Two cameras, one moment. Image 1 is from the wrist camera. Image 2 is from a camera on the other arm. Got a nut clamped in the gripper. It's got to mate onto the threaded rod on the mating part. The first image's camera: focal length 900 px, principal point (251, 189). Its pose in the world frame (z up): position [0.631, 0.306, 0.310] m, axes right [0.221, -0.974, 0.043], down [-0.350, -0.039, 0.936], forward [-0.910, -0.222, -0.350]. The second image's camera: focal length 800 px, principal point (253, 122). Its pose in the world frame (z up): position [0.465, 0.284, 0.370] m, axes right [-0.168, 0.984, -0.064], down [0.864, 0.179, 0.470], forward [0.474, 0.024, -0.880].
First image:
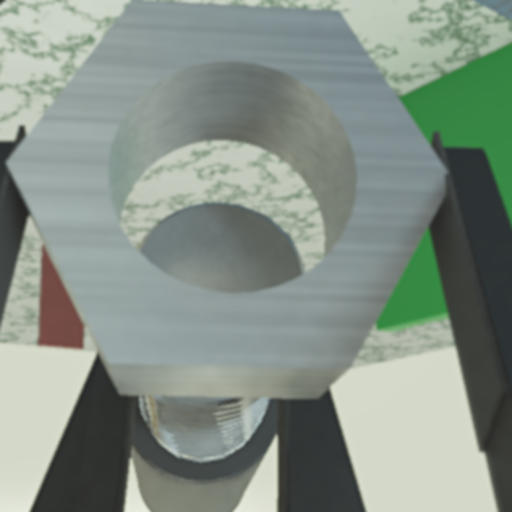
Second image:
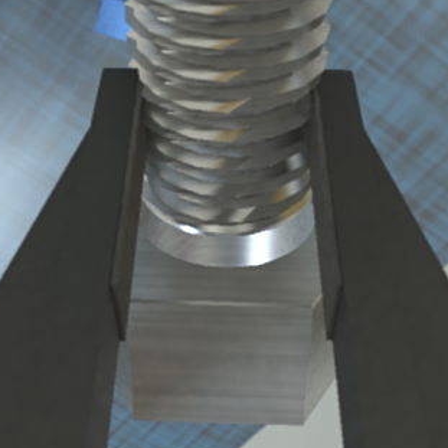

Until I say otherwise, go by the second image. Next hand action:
Swing the nut's rear end 5 degrees away from the camera, pivoting on its leading end. Shift the nut 3 mm towards the camera. Then push it straight on.
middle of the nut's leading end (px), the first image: (222, 234)
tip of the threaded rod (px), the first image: (218, 282)
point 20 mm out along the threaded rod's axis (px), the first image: (226, 218)
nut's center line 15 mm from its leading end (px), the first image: (230, 190)
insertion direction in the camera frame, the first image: [-0.08, 0.43, 0.90]
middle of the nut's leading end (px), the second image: (226, 211)
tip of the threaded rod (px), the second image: (227, 182)
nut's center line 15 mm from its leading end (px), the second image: (225, 294)
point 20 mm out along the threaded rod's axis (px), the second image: (226, 291)
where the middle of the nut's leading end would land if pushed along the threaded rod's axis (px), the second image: (227, 167)
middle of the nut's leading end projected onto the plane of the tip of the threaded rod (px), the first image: (219, 257)
